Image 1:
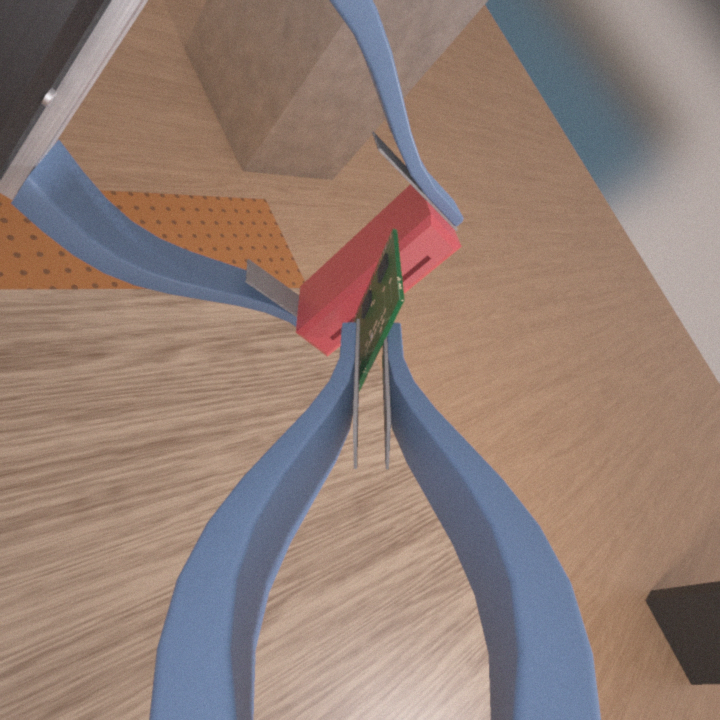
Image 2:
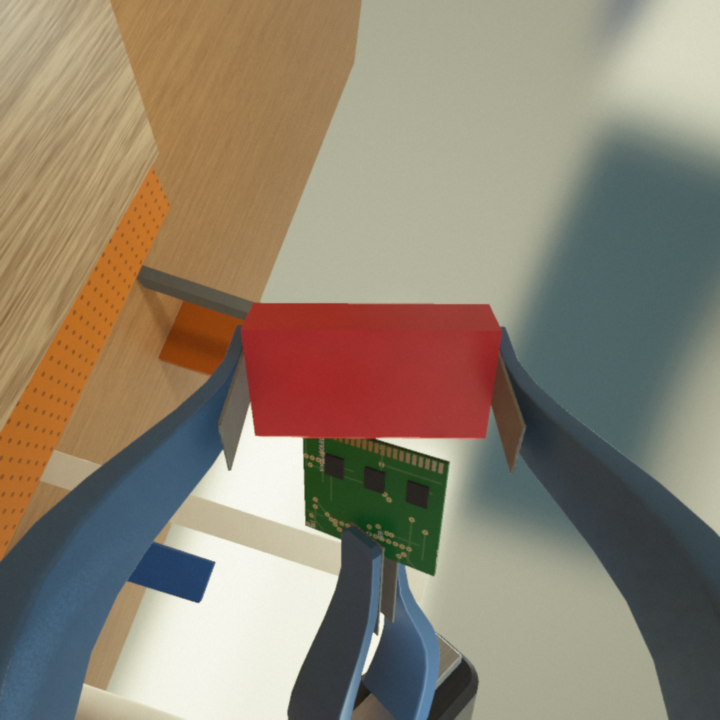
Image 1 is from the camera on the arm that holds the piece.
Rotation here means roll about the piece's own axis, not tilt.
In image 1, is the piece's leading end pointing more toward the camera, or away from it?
Away
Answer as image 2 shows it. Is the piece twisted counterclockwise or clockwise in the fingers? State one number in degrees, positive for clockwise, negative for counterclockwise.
-21
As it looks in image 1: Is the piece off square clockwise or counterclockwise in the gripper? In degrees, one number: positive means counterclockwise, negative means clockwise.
-21
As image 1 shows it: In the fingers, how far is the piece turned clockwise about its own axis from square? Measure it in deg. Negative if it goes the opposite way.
21
